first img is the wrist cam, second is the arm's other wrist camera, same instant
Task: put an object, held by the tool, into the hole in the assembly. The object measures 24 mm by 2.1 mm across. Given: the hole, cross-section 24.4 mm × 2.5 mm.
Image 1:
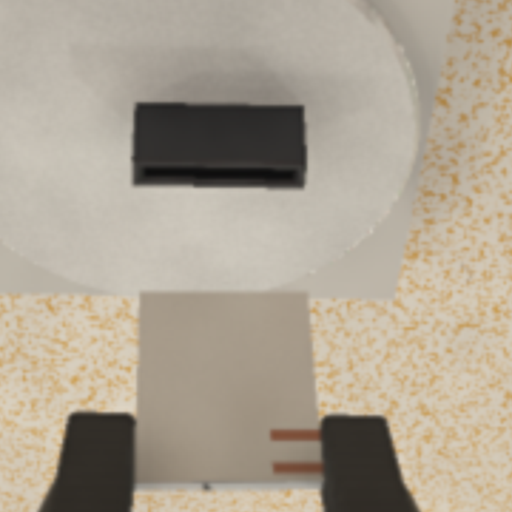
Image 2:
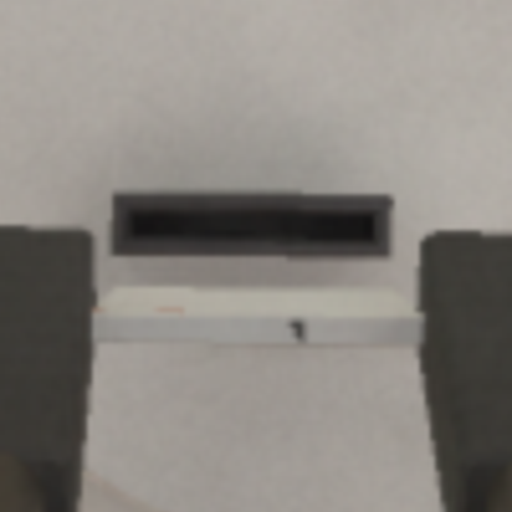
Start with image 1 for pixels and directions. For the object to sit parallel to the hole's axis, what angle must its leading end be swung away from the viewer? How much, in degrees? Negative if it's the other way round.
0
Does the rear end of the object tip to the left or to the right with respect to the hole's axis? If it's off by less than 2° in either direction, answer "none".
none
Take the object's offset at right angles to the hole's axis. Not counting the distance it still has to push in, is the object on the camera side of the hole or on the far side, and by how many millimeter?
On the camera side, 5.4 mm.
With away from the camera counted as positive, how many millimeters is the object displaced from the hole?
-5.4 mm
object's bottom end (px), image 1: (223, 295)
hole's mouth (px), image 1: (219, 175)
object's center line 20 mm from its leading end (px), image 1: (227, 409)
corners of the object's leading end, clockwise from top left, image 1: (139, 290), (307, 290), (306, 300), (139, 300)
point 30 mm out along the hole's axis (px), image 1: (219, 319)
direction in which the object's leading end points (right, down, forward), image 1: [-0.04, -0.78, 0.62]
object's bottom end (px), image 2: (255, 300)
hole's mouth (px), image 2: (252, 226)
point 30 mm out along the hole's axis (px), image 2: (261, 237)
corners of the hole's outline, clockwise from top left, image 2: (129, 211), (375, 214), (374, 240), (129, 237)
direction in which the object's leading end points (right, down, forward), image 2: [-0.03, 0.02, 1.00]
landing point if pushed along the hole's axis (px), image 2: (247, 280)
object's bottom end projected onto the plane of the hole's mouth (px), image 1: (222, 150)
